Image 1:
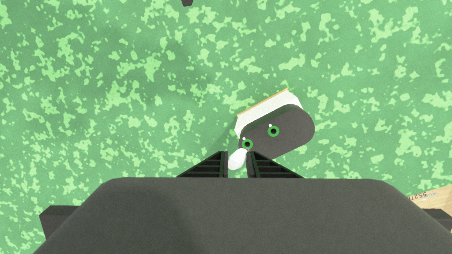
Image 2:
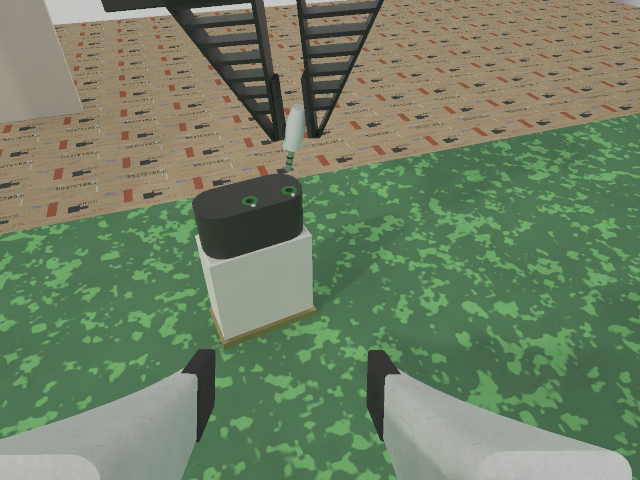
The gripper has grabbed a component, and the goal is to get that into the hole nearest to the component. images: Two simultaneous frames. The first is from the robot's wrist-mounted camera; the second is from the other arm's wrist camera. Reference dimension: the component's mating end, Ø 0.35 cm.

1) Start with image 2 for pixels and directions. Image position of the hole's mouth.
(289, 190)
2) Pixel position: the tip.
(287, 169)
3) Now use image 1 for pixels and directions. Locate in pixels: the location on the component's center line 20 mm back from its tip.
(239, 157)
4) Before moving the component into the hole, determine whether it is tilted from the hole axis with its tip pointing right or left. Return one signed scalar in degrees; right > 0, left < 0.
12
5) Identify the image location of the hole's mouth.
(247, 144)
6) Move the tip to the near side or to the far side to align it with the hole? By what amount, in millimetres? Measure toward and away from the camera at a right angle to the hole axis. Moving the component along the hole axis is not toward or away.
0.3 mm to the far side
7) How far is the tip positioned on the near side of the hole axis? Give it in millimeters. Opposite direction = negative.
0.3
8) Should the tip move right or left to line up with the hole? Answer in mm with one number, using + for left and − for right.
0.1
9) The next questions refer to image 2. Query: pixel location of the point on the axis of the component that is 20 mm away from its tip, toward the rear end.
(294, 135)
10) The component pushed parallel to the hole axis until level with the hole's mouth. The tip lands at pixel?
(288, 190)
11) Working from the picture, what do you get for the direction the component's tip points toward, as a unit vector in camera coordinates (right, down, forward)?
[-0.20, 0.67, 0.72]
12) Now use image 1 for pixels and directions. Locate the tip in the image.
(247, 149)
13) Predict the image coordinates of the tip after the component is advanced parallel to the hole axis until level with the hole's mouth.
(247, 143)
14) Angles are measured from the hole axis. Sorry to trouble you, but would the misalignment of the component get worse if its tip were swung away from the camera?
Yes
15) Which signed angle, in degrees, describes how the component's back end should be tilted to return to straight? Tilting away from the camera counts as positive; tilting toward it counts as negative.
+6°
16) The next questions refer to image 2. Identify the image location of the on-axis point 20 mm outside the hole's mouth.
(287, 155)
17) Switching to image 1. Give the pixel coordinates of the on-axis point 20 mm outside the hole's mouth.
(246, 154)
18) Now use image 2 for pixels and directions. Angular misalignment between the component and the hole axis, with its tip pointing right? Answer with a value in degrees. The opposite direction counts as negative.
-11
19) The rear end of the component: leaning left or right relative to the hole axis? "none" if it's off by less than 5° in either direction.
Right
